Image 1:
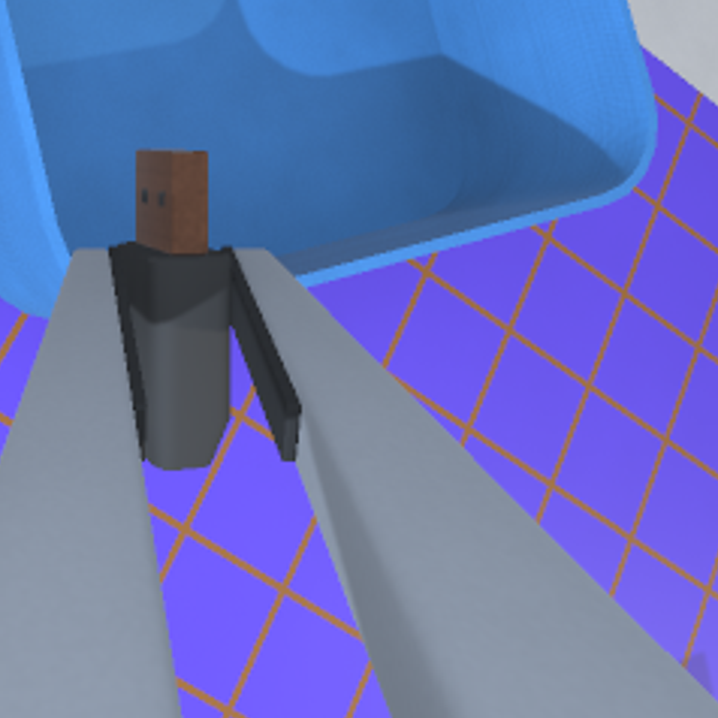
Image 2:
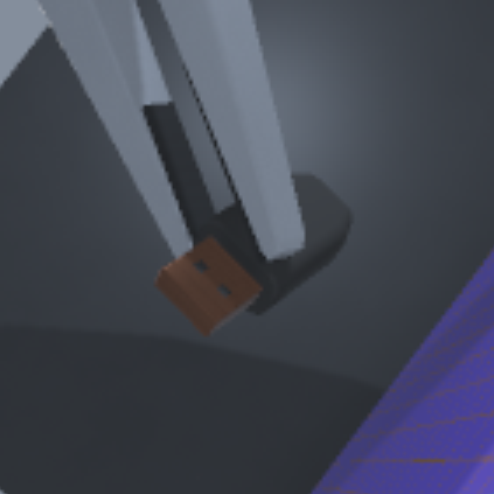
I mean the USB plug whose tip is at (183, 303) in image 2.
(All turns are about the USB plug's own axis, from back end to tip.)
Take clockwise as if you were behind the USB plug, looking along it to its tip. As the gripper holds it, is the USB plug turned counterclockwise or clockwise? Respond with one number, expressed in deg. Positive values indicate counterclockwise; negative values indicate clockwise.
-16
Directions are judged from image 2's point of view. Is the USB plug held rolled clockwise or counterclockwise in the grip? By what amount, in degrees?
Counterclockwise, 16°
